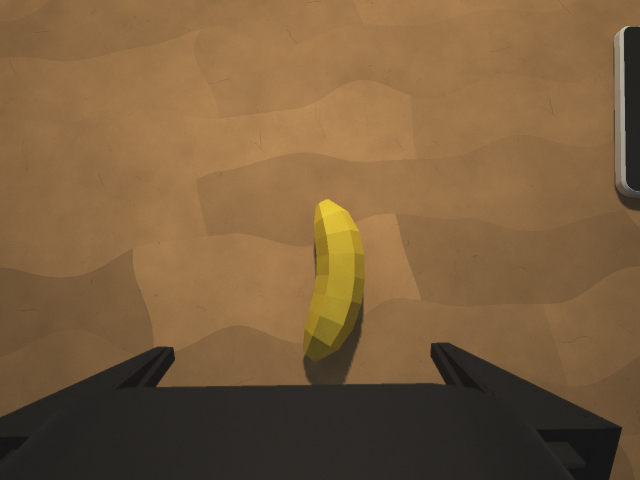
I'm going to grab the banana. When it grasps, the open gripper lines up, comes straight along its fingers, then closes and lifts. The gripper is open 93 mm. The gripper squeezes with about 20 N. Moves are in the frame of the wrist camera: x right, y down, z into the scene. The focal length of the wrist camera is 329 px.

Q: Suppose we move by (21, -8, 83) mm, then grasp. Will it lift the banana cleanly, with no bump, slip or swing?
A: No

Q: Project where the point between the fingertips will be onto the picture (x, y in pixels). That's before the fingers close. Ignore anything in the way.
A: (344, 293)

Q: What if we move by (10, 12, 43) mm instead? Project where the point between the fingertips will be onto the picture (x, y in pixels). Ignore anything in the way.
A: (326, 345)

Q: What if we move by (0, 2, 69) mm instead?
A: (308, 313)

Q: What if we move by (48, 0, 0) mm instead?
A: (435, 351)

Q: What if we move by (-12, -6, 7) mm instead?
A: (272, 330)
